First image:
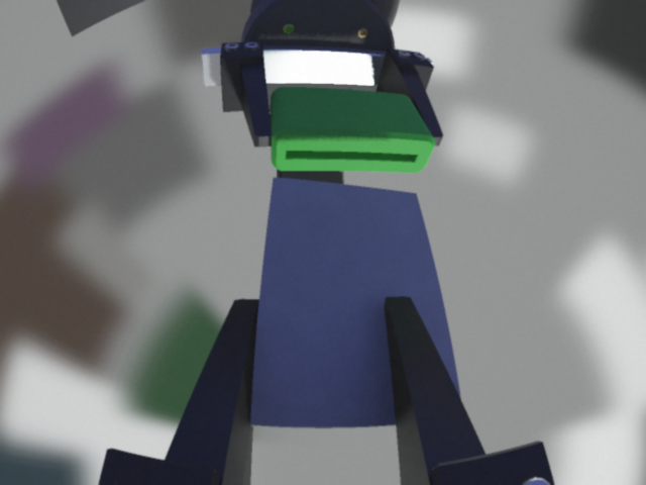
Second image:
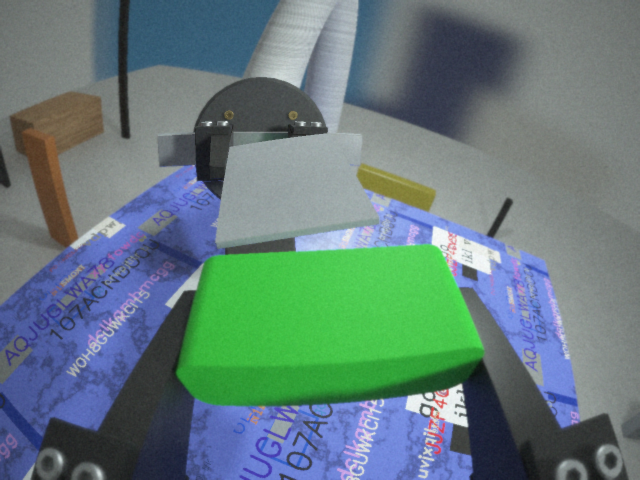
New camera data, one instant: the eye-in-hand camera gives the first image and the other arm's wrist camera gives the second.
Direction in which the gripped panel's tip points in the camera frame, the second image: [0.17, 0.61, -0.77]
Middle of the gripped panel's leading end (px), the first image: (346, 186)
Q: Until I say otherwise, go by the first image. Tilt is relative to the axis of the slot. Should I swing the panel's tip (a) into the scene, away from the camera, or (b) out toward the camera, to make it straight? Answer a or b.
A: b
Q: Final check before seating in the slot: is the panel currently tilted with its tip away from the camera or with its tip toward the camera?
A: It is tilted with its tip 4° away from the camera.
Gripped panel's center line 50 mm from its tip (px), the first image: (359, 349)
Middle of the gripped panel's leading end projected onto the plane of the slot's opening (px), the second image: (299, 270)
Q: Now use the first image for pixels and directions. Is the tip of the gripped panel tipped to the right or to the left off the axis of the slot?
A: Right
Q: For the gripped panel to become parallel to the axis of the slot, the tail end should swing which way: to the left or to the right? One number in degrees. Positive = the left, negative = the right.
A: -6
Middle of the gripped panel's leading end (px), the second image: (298, 233)
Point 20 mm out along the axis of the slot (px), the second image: (316, 220)
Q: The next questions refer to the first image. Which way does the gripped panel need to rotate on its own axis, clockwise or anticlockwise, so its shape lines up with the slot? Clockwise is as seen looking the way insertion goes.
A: Anticlockwise
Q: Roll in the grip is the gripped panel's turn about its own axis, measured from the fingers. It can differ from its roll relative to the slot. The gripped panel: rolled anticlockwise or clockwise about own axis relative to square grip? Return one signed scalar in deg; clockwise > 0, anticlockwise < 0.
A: 9
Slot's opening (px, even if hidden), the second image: (320, 272)
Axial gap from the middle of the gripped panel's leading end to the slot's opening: 14 mm
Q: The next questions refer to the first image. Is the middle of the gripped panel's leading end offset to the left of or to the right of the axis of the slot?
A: Left
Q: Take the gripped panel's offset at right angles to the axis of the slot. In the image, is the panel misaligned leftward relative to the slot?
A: Yes
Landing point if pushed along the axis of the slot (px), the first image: (339, 157)
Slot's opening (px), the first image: (354, 155)
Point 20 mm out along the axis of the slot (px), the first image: (367, 200)
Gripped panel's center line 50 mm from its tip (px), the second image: (283, 156)
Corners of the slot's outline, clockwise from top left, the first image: (286, 151), (417, 155), (414, 162), (285, 158)
